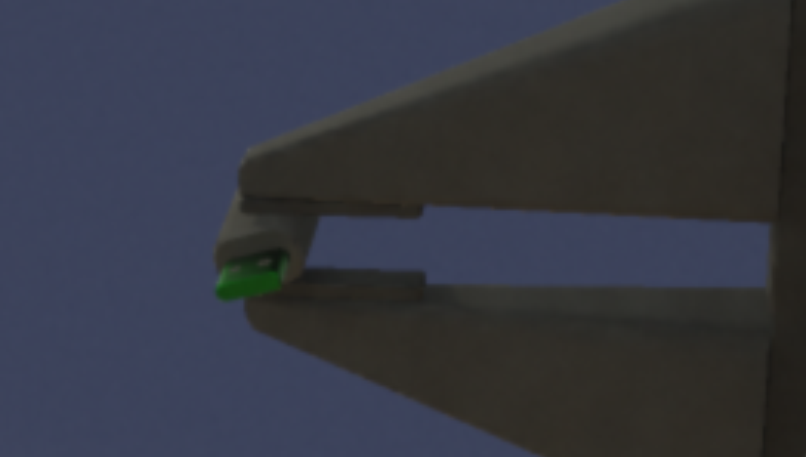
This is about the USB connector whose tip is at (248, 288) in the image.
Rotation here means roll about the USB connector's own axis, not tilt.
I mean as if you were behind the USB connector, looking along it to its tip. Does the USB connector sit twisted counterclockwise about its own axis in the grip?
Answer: no
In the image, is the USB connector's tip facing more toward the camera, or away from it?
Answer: toward
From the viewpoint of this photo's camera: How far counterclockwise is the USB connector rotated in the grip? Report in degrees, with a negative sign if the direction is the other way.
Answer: 16
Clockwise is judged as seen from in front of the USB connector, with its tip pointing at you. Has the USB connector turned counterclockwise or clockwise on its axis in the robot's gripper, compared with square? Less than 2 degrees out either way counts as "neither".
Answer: counterclockwise
